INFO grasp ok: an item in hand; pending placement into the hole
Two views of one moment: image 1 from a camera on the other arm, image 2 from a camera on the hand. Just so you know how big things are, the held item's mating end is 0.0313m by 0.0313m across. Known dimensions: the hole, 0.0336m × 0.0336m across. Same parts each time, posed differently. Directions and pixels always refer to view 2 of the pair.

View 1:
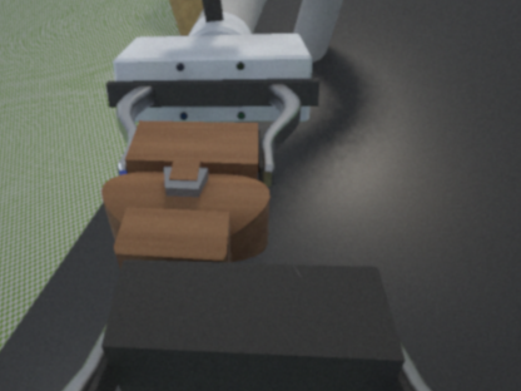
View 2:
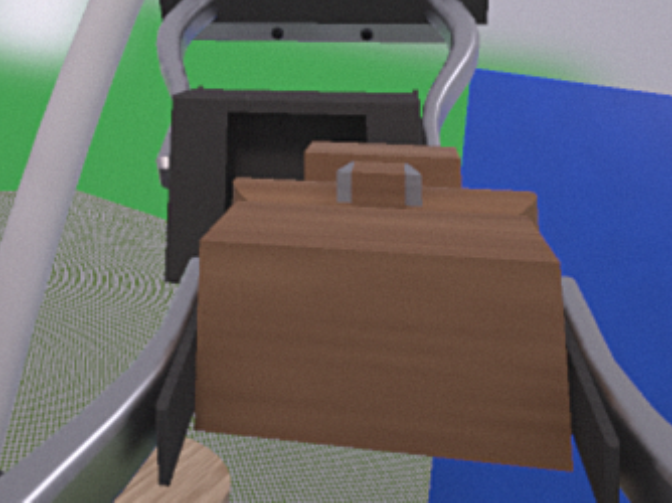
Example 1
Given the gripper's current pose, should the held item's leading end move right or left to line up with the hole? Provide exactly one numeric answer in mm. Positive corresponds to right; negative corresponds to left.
-20.4

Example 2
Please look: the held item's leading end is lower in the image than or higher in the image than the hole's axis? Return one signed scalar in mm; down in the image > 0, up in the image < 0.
4.2

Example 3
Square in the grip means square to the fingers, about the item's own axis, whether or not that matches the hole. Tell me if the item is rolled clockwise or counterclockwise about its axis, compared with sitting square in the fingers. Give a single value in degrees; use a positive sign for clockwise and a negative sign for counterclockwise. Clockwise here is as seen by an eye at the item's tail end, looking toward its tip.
0

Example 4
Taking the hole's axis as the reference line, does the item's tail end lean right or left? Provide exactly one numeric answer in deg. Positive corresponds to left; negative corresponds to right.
2

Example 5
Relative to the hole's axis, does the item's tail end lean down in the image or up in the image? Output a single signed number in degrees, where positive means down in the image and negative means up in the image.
0
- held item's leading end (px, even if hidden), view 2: [384, 217]
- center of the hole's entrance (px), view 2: [295, 188]

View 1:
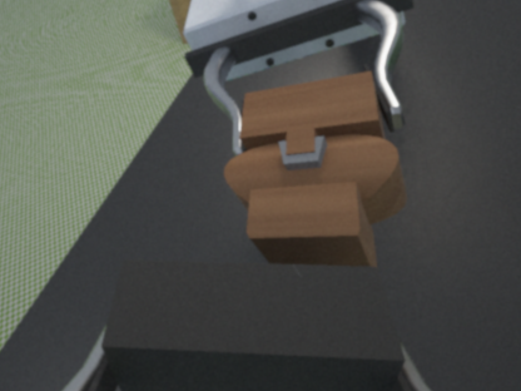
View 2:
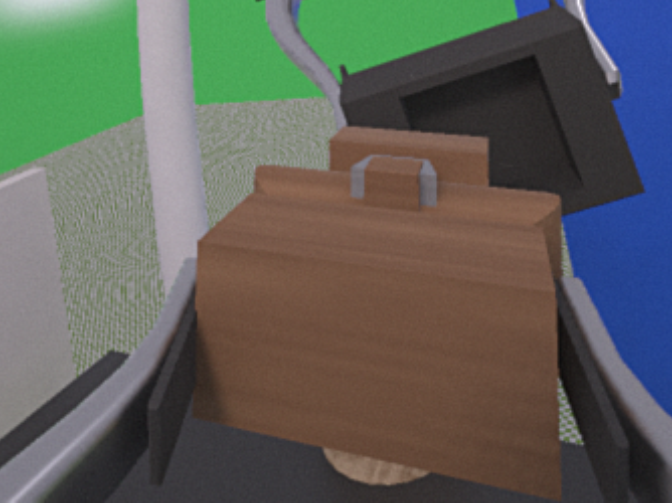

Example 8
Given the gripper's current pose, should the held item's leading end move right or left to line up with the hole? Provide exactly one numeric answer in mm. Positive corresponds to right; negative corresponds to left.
20.3

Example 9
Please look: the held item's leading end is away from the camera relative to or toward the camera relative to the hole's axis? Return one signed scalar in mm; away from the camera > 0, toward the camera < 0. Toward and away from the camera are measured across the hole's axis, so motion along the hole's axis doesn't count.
3.0

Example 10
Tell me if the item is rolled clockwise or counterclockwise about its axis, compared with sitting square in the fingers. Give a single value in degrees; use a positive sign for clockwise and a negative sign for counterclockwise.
1

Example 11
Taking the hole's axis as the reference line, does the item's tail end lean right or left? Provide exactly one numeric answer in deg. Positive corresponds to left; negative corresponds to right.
7

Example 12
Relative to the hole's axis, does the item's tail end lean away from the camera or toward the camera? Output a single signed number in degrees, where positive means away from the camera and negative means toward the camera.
-11
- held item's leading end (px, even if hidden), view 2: [414, 203]
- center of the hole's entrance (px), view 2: [490, 142]
